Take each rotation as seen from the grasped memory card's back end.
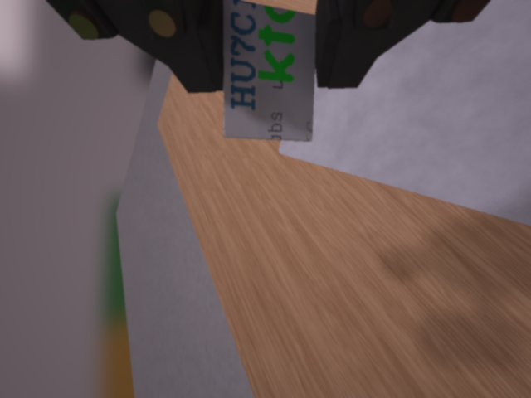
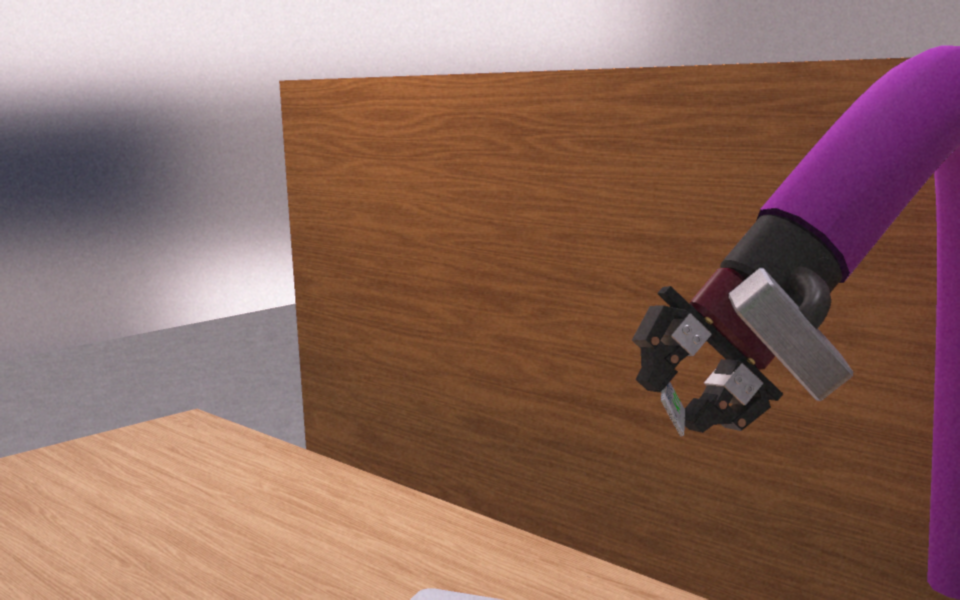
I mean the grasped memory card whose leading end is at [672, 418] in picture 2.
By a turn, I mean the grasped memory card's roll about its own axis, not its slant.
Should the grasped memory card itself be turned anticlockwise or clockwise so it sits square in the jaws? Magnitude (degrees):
18° clockwise
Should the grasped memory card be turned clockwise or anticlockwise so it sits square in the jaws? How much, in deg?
18° clockwise
